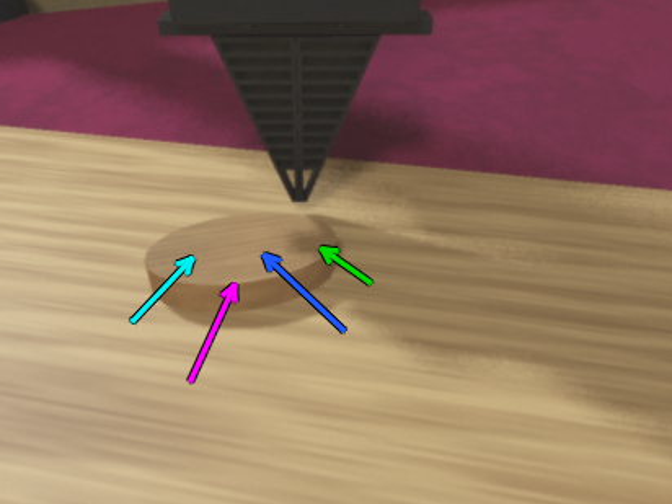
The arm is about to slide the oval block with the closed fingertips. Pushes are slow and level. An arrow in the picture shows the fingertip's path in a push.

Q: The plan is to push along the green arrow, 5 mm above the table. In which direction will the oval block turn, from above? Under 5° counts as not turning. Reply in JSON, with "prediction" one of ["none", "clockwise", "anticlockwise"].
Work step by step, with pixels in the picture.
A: The push goes from (369, 282) to (322, 248).
In the picture, it goes mostly left.
The center of mass is at (244, 259). Projected to the push's height, it's at (244, 264).
The push's line passes above the center of mass.
Pushing left, above the center of mass, turns it counterclockwise.
Answer: {"prediction": "anticlockwise"}
